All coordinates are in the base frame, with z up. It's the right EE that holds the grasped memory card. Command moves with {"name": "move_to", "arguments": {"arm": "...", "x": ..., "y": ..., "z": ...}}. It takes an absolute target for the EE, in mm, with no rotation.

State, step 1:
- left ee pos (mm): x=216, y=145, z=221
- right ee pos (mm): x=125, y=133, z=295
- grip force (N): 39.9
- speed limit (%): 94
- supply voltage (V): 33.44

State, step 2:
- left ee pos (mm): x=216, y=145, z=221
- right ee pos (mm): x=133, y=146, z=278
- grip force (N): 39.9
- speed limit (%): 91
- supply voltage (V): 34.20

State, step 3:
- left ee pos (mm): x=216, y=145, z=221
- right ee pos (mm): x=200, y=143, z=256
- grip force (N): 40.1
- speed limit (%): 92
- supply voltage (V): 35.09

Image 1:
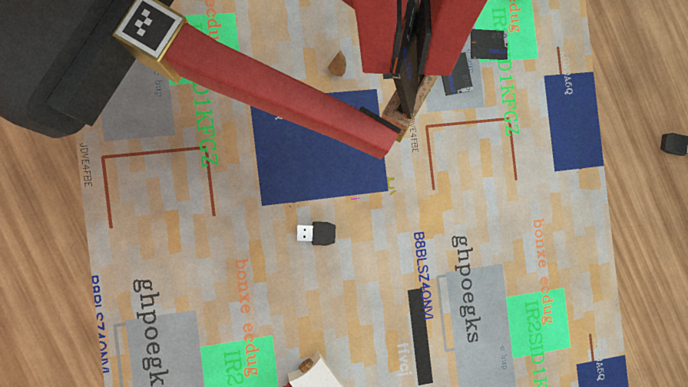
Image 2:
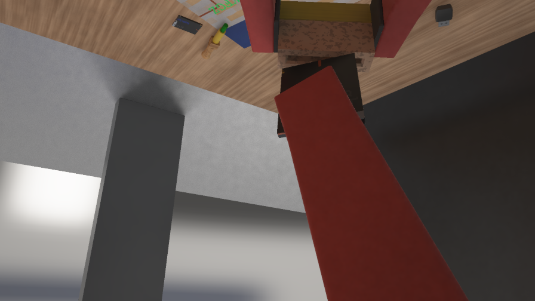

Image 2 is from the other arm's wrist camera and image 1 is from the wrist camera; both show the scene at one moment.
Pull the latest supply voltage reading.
35.09 V
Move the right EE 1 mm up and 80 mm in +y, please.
{"name": "move_to", "arguments": {"arm": "right", "x": 200, "y": 223, "z": 257}}
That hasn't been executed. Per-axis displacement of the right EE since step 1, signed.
x=75, y=10, z=-39
